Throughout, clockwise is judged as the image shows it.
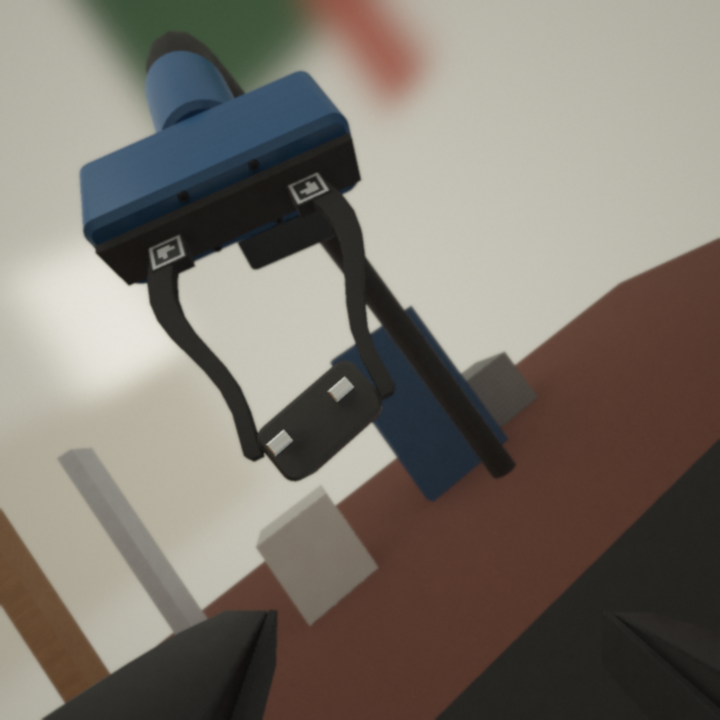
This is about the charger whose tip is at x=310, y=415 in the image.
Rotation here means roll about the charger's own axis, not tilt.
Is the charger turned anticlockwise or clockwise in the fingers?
anticlockwise
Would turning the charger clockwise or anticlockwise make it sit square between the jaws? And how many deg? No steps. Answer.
16° clockwise
